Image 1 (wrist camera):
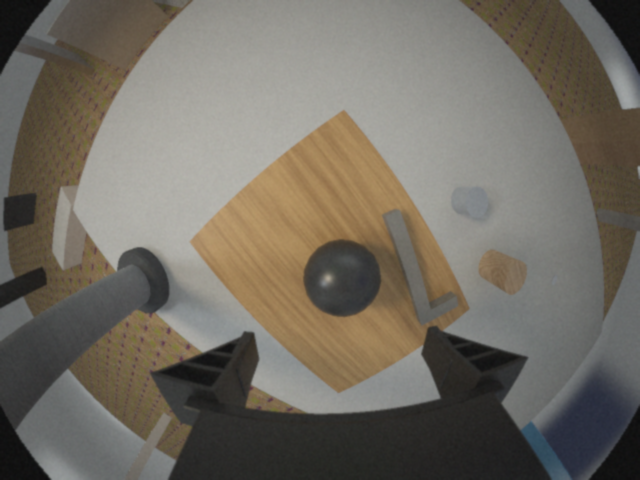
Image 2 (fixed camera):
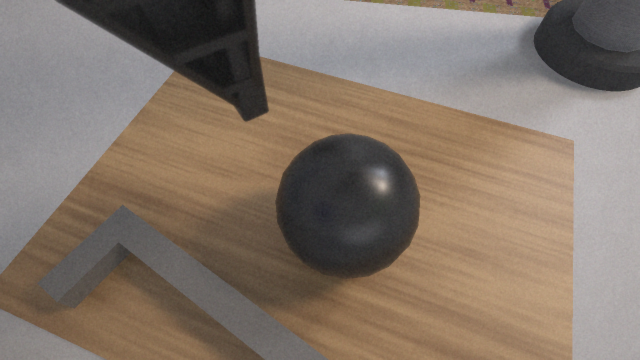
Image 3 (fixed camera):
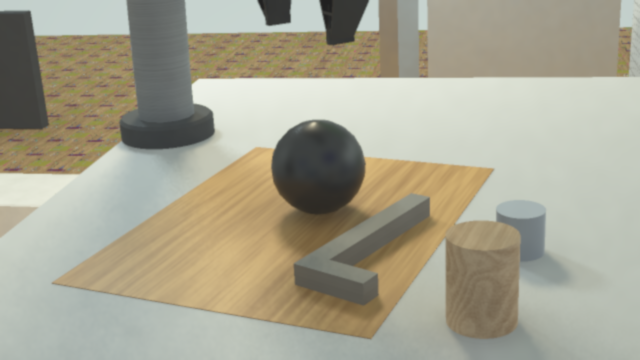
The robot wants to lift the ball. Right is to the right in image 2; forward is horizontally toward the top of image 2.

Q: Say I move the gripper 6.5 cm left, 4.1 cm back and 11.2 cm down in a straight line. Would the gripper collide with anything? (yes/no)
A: yes
